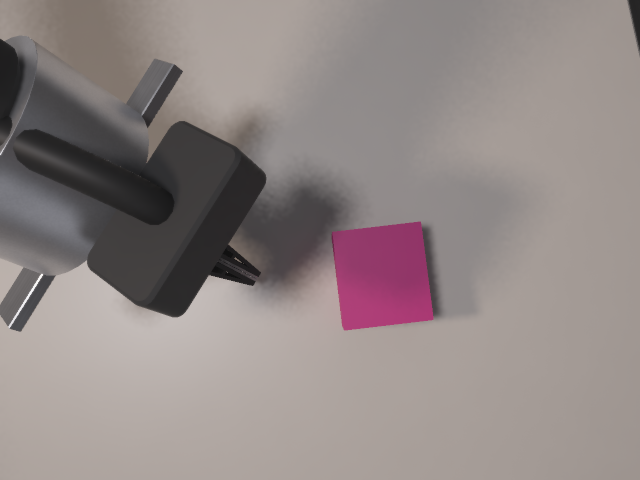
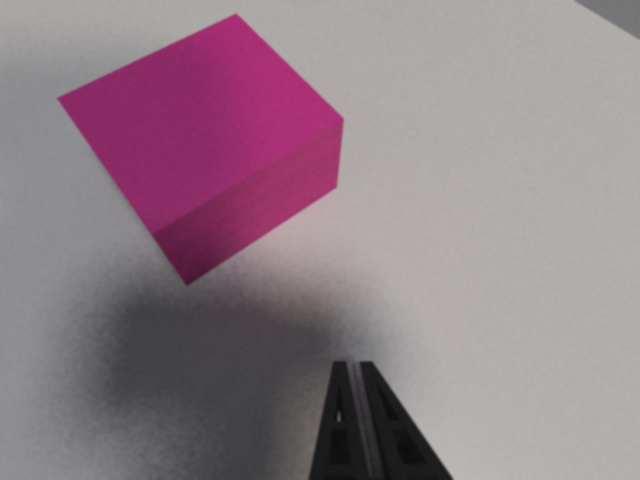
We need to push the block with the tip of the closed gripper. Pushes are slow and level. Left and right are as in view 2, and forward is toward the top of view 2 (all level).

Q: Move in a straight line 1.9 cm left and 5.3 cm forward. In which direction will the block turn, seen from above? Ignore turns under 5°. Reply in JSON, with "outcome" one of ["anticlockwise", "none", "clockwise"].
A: {"outcome": "anticlockwise"}
